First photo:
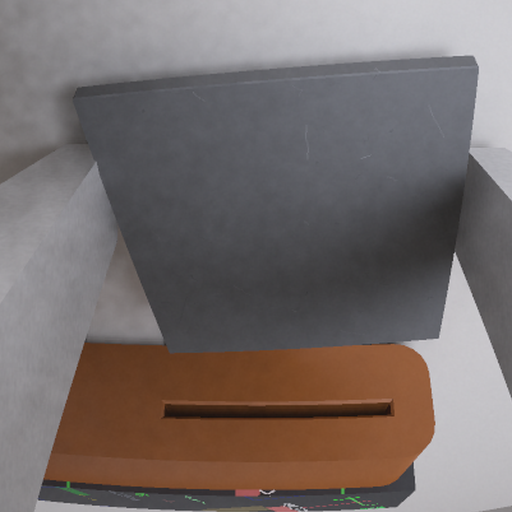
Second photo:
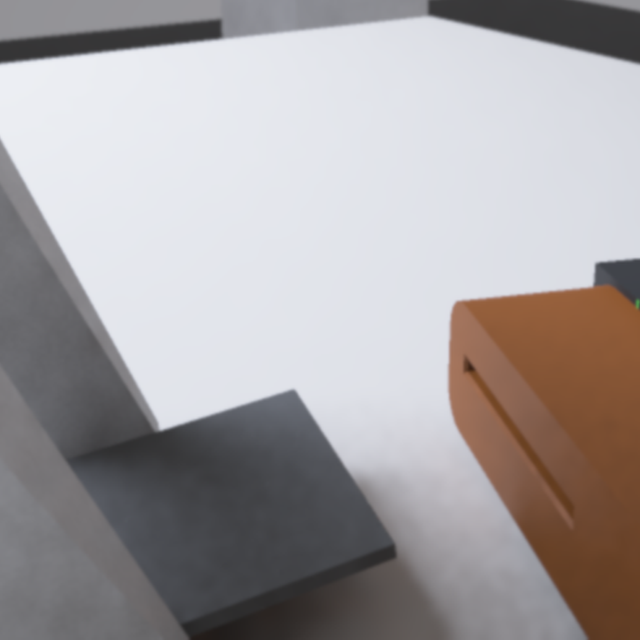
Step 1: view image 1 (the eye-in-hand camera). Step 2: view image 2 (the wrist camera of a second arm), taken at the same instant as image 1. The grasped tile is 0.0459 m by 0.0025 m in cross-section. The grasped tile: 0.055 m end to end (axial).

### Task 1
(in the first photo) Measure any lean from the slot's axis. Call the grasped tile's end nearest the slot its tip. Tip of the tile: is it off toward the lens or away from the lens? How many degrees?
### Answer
Toward the lens, 7°

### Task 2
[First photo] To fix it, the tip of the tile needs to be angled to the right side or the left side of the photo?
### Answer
It needs to be angled to the left side.

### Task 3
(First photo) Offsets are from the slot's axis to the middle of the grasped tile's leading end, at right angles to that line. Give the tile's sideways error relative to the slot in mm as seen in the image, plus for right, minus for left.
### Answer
+2.9 mm

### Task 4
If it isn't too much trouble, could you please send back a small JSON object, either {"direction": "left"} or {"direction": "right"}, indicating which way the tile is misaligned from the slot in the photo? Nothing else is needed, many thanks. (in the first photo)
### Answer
{"direction": "right"}

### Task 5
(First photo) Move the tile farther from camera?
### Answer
No

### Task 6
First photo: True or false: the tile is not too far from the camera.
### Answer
False

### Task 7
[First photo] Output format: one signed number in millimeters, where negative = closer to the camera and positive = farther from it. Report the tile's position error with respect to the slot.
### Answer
4.0
